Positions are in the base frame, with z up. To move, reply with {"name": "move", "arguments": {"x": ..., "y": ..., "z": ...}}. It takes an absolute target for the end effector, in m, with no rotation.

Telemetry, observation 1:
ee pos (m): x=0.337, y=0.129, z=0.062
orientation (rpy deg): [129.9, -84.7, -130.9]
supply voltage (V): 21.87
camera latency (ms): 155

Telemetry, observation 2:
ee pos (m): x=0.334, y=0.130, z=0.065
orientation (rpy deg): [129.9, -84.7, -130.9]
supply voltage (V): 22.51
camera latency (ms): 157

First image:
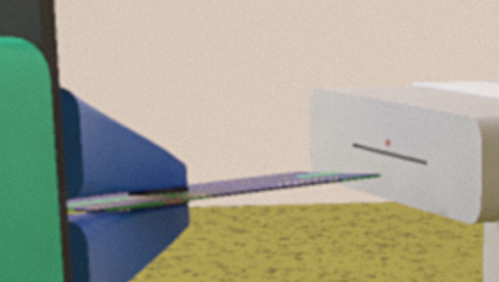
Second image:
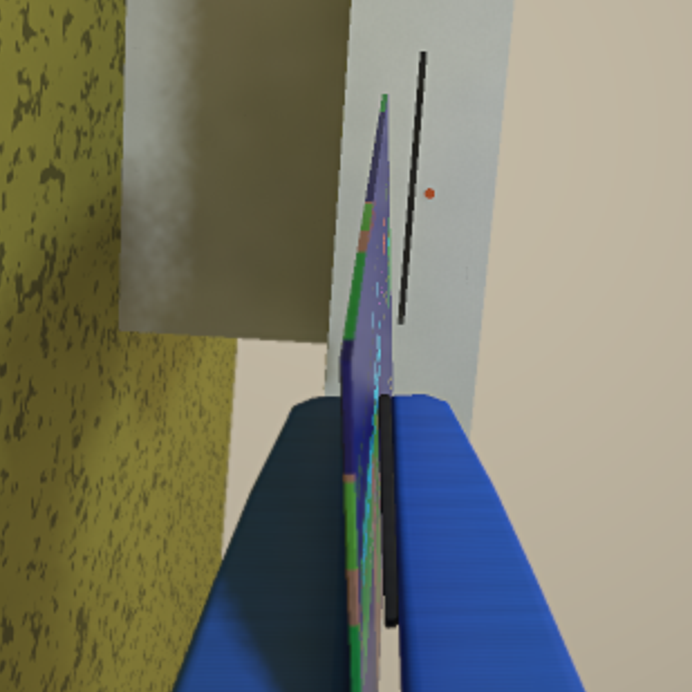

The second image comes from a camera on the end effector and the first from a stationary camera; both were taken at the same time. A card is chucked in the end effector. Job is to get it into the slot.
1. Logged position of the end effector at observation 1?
x=0.337, y=0.129, z=0.062

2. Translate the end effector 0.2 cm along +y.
{"name": "move", "arguments": {"x": 0.334, "y": 0.132, "z": 0.065}}
